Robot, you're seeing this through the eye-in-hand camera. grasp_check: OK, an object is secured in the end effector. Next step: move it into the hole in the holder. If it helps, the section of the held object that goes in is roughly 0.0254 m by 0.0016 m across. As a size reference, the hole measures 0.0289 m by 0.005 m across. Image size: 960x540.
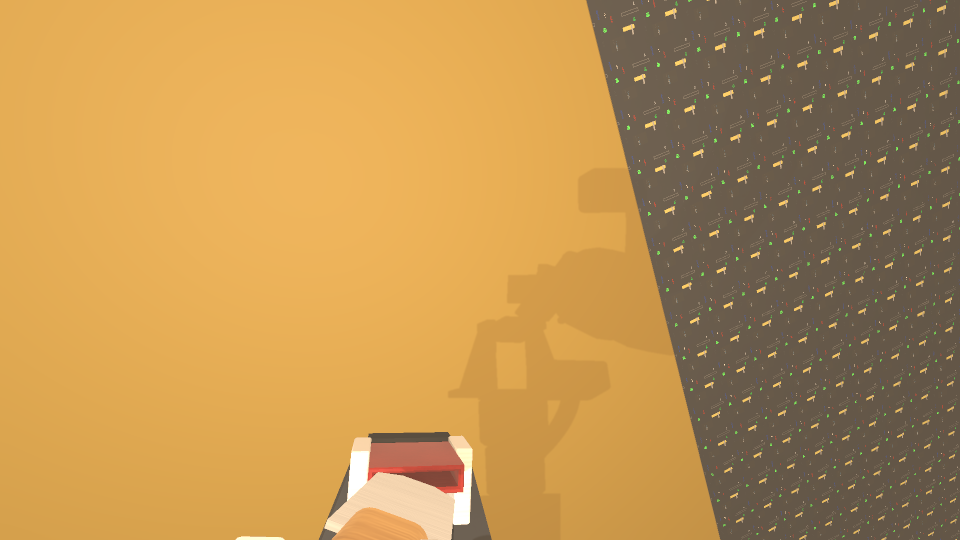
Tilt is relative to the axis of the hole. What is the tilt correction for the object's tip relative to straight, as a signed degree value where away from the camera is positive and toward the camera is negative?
-10°
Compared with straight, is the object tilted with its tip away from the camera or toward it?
It's tilted with its tip away from the camera.
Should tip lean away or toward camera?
toward
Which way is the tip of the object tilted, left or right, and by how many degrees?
Right, 10 degrees
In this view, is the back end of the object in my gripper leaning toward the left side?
Yes
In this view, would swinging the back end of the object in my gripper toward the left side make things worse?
Yes
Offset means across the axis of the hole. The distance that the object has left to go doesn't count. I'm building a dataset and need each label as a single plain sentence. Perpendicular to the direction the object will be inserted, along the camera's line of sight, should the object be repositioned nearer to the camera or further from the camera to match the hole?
It should be repositioned further from the camera.
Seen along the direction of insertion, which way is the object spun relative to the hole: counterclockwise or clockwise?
It's spun clockwise.
